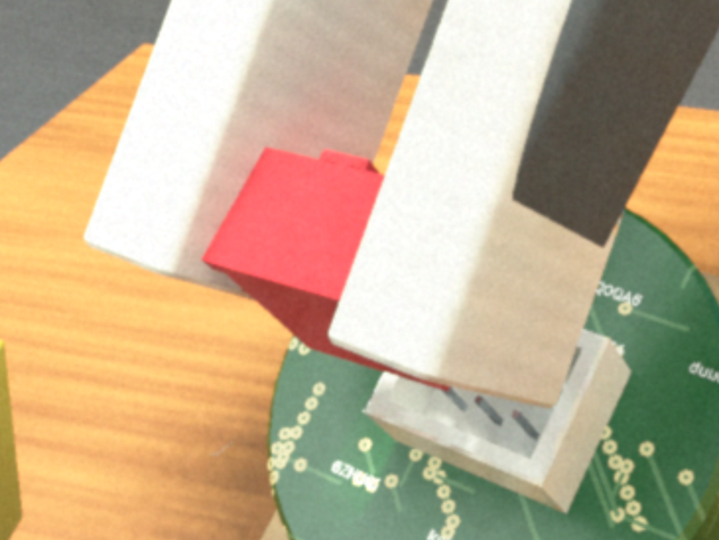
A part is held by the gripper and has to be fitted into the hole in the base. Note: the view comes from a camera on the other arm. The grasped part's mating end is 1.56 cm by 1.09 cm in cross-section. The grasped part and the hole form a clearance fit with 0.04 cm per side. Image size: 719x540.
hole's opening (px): (483, 374)
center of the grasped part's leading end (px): (399, 318)
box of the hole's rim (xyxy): [386, 296, 582, 459]
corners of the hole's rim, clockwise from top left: (439, 296), (582, 348), (530, 459), (386, 399)
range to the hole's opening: 14.1 cm
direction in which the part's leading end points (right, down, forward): [0.34, 0.45, 0.82]
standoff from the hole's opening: 7 mm
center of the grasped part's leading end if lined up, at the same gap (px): (458, 346)
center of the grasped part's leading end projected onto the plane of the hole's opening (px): (426, 347)
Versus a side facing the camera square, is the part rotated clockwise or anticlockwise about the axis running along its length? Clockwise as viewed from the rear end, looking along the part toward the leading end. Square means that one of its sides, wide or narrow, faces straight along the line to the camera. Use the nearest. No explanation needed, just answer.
anticlockwise
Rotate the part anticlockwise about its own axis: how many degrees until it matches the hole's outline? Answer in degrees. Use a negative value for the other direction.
-4.0
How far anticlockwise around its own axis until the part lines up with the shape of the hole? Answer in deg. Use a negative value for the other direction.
-4.0
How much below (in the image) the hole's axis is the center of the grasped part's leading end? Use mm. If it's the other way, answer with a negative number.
-4
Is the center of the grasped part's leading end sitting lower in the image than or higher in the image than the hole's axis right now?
higher
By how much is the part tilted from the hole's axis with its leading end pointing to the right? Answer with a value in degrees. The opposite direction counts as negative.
0.0
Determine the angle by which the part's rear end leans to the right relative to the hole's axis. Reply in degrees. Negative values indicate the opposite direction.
0.0
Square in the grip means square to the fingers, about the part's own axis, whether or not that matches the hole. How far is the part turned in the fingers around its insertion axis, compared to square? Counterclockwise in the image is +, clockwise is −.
4.0°
